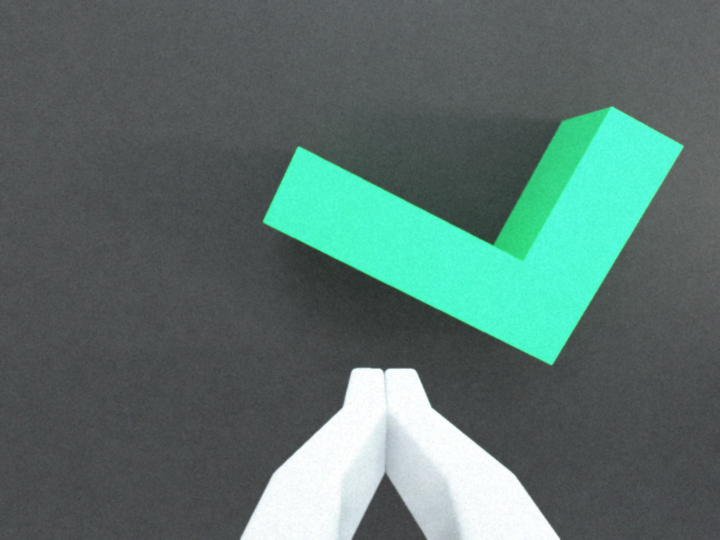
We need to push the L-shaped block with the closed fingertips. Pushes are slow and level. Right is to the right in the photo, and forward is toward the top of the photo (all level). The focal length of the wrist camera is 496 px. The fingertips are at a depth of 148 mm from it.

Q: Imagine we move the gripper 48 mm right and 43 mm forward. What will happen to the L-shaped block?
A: It slides, and turns counterclockwise by about 30° (seen from above).

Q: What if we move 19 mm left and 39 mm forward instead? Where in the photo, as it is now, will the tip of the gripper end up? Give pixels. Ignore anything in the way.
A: [318, 273]

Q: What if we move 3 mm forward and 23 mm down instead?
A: [380, 366]
